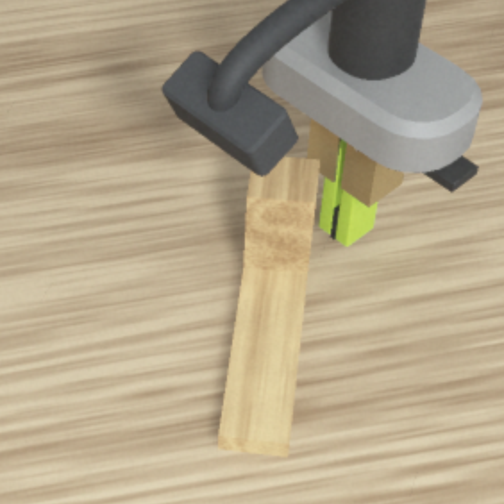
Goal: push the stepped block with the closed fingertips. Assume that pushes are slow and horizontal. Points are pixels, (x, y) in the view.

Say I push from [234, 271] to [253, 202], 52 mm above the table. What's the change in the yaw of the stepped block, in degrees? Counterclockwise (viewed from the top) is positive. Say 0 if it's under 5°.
-17
